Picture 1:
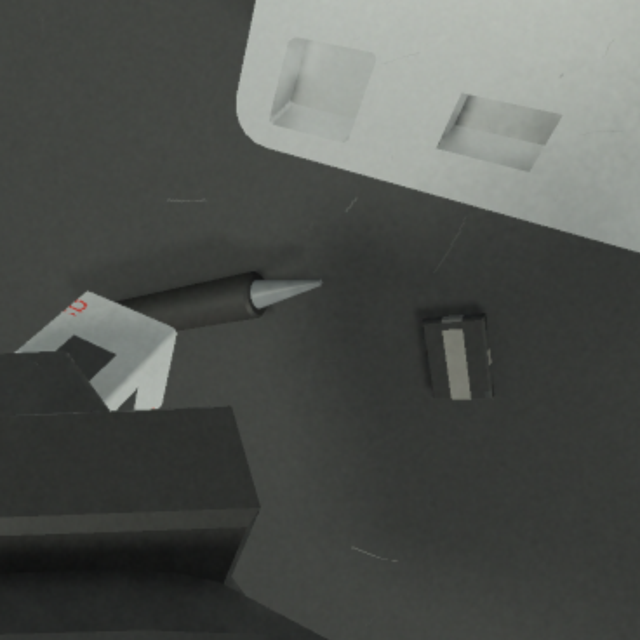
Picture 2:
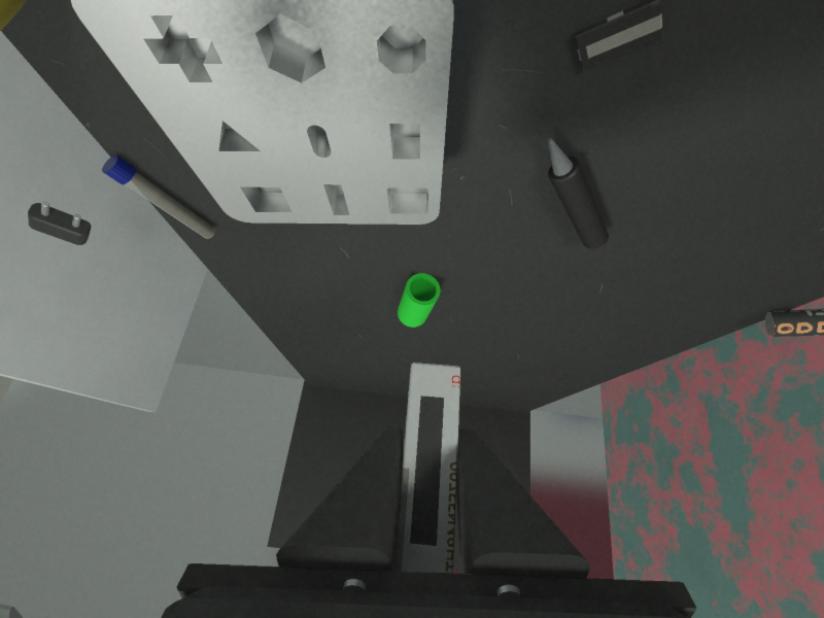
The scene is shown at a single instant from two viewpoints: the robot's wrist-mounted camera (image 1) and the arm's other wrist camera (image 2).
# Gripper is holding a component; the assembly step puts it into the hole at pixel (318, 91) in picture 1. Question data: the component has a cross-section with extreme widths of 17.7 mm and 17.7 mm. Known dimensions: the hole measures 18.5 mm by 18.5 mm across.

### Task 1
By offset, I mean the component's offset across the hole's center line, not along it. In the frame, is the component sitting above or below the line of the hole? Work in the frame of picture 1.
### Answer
Below
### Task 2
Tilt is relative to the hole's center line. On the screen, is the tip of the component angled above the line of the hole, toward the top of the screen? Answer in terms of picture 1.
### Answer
No
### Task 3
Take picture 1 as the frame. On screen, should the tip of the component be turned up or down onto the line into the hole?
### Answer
up
